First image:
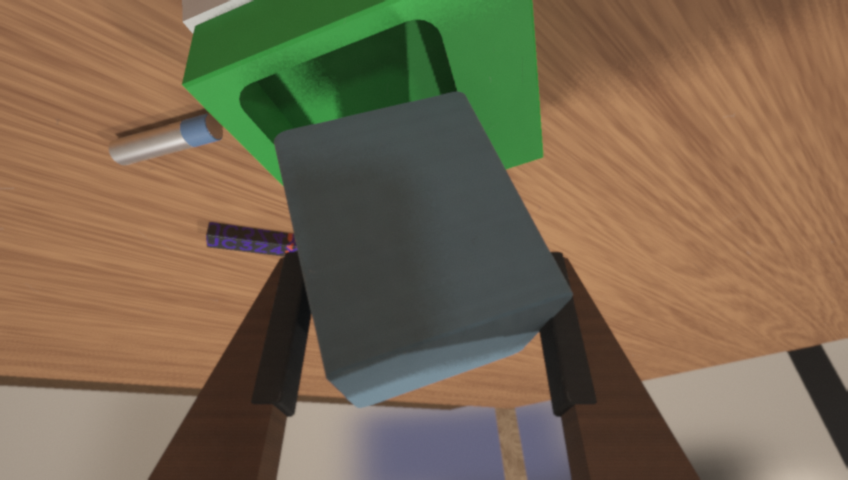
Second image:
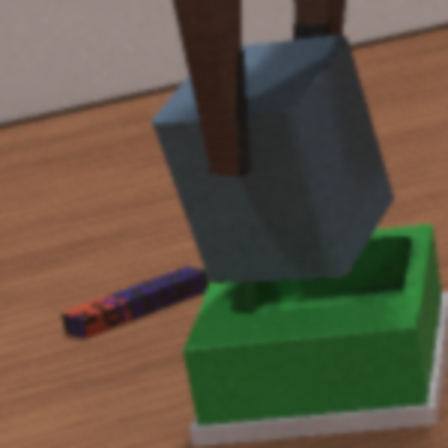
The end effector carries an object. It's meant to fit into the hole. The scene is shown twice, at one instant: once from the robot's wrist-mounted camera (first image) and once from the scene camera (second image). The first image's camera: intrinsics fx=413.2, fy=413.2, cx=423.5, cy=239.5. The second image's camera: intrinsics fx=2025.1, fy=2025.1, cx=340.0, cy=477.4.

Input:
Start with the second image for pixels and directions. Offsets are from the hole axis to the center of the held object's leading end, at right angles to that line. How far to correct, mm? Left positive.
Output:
-4.9 mm
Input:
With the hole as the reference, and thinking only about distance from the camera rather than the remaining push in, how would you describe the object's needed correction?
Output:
Closer to the camera
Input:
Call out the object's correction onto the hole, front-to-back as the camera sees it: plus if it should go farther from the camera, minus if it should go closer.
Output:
-1.3 mm
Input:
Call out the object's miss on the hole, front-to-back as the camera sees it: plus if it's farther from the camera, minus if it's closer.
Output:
+1.3 mm
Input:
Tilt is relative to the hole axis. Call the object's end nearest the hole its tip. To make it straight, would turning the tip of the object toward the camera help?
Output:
Yes
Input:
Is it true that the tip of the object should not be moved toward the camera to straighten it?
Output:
No
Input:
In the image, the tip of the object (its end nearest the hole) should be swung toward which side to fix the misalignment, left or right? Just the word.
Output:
left
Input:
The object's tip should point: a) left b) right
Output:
a
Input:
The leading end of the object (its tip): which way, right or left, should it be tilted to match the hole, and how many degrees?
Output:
Left, 8°
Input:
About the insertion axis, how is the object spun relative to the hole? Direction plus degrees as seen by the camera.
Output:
CW 17°
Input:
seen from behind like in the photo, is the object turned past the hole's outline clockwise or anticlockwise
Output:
clockwise
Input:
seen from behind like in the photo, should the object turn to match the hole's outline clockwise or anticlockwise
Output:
anticlockwise
